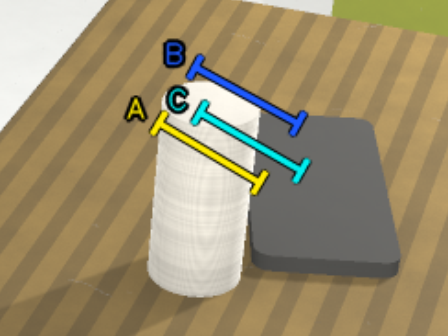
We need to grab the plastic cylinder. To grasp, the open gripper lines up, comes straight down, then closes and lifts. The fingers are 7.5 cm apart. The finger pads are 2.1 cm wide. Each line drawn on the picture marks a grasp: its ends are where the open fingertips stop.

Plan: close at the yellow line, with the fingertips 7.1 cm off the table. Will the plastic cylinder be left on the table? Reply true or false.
false
